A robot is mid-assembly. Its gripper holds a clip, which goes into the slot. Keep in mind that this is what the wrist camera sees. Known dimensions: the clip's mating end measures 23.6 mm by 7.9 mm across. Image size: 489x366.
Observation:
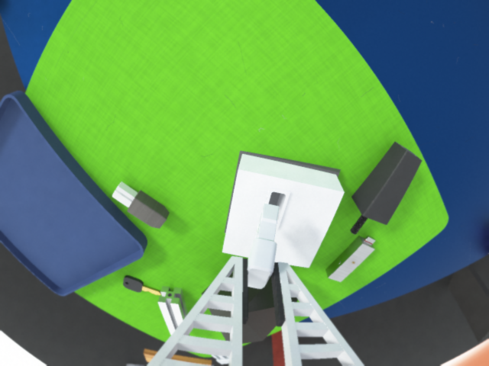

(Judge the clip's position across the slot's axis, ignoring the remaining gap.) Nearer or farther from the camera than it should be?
nearer
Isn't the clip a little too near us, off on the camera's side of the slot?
Yes
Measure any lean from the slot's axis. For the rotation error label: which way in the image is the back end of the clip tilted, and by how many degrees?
Left, 7°
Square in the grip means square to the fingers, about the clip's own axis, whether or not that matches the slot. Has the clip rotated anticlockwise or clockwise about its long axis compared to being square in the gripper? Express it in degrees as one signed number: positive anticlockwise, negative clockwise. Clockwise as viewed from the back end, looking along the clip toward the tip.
4
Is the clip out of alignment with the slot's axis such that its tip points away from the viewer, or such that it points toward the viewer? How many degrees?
toward, 19°
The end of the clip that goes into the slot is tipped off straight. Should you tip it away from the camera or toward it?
away
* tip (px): (268, 216)
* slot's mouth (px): (274, 209)
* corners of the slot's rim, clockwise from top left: (271, 191), (286, 194), (276, 226), (262, 224)
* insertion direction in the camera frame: [0.09, -0.48, 0.87]
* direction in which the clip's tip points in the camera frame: [0.19, -0.74, 0.65]
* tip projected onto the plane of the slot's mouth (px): (268, 200)
